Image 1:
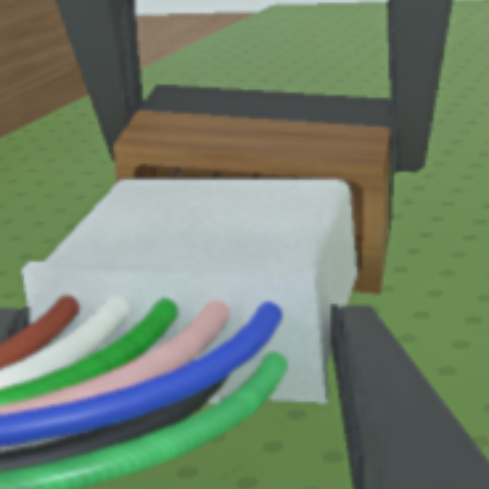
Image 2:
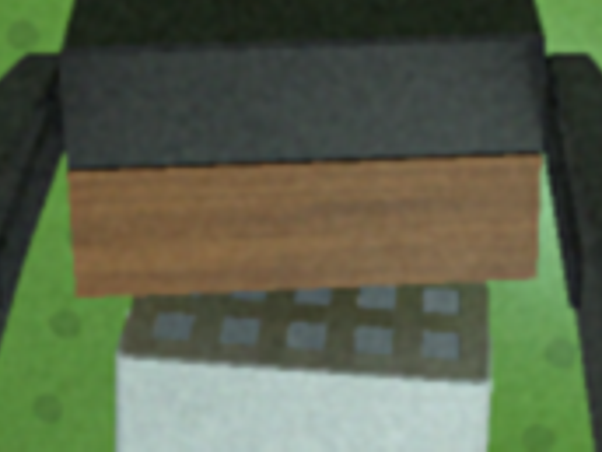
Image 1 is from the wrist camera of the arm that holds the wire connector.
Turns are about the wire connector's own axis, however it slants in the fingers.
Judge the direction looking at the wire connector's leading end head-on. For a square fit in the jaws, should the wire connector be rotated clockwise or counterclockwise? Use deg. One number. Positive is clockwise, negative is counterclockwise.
-5.1
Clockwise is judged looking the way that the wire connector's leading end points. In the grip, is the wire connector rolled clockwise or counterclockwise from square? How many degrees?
5.1 degrees counterclockwise
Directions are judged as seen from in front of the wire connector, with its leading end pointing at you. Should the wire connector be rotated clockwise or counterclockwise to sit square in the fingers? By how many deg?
5.1 degrees counterclockwise
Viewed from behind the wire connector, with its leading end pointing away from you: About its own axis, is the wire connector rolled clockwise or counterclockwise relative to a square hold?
counterclockwise
